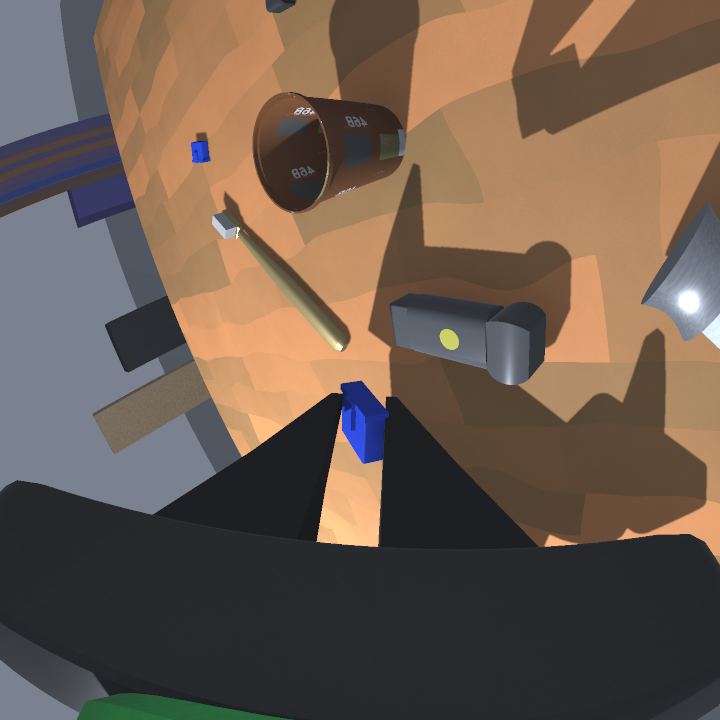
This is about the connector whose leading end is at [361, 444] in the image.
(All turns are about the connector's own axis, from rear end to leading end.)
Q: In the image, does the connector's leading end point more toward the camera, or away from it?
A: Away
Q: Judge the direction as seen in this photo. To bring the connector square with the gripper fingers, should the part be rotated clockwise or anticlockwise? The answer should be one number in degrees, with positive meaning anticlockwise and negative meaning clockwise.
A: -25.4
